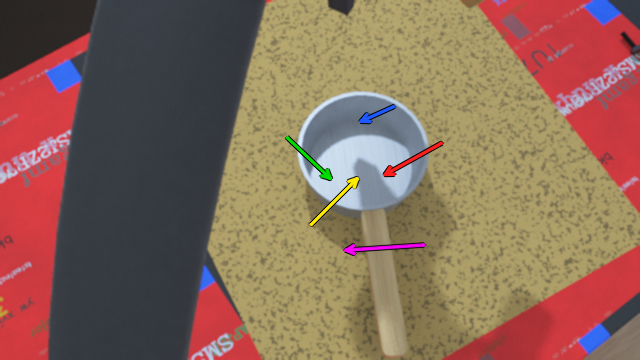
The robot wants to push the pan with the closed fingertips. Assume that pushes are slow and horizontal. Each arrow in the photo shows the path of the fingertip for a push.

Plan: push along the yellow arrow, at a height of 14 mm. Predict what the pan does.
It slides along with almost no turn.
